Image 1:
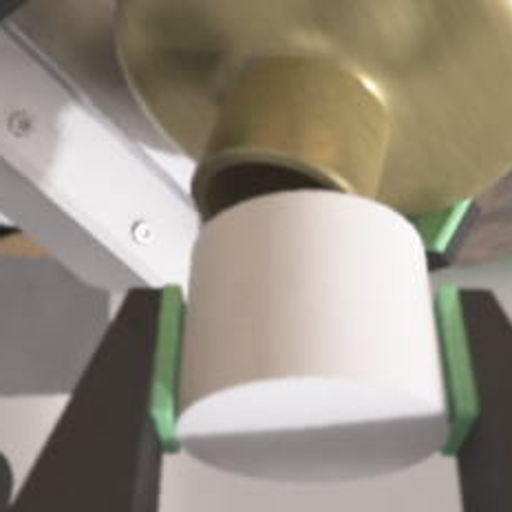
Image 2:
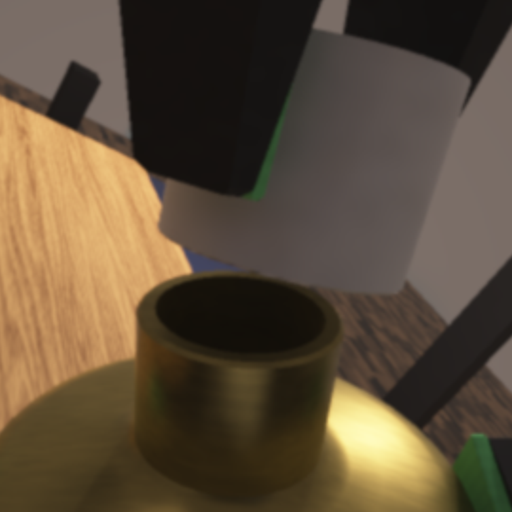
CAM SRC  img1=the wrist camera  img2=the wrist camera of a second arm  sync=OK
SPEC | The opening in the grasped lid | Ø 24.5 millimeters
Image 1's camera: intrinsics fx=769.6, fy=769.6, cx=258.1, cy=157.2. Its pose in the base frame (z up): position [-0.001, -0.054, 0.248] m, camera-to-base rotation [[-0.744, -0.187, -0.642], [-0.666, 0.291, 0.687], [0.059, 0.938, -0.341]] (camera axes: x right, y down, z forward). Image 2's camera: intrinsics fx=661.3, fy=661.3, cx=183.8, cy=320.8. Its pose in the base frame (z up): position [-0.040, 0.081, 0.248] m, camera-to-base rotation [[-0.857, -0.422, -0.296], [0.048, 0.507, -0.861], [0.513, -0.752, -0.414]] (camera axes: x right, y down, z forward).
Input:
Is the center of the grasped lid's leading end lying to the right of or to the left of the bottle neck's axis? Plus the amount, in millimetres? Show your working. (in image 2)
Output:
Leading end at [277, 255], bottle neck at [239, 310]
Gap along the axis ≈ 5.6 mm
Pushed straight on, it lands at [272, 299]
Its miss has a component of 30.9 px to the right
Scale that way ≈ 8.6 px/mm
Offset = 30.9 / 8.6 = 3.6 mm
Final answer: 3.6 mm right

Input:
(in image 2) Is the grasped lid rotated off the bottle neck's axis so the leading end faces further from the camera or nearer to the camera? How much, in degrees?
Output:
12° nearer

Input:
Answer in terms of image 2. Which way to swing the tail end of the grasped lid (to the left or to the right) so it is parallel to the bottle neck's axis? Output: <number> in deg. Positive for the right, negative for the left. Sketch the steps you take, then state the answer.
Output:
Leading end at [277, 255]
20 mm back along its center line: [326, 75]
If it were straight, that would be at [300, 71]
The difference has a component of 27.5 px to the right
At about 9.73 px/mm, that's 27.5 / 9.73 = 2.8 mm
Its tail end leans asin(2.8 / 20) = 8° that way, so its leading end points to the left
Final answer: -8

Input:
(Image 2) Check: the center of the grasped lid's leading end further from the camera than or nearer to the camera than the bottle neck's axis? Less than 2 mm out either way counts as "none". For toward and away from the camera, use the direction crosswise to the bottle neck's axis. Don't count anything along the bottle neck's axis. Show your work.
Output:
Image 2: leading end at [277, 255], bottle neck at [239, 310]
Image 1: leading end at [305, 261], bottle neck at [276, 213]
Let g be the gap along the axis, d the offset away from image 2's camera, and s the offset to the right in image 2
s ≈ 3.6 mm
In image 2 it looks 6.7 mm out along the axis: 0.9 g + 0.45 d - 0.01 s = 6.7
In image 1 it looks 4.5 mm out along the axis: 0.81 g - 0.4 d + 0.42 s = 4.5
Solving: g = 5.6 mm, d = 3.8 mm
Final answer: Further
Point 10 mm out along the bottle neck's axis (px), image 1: [255, 277]
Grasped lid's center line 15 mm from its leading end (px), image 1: [309, 375]
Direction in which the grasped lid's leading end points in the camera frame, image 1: [0.01, -0.76, 0.66]
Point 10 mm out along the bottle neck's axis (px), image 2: [248, 227]
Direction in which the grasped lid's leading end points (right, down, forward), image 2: [-0.22, 0.93, 0.28]
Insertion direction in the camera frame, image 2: [-0.05, 0.88, 0.47]
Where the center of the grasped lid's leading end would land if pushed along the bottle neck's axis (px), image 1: [315, 225]

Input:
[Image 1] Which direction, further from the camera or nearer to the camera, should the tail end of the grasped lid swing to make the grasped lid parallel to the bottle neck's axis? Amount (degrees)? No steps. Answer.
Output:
2° further

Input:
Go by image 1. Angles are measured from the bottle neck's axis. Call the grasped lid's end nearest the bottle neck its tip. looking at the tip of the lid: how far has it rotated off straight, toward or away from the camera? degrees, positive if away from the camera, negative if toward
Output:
+2°
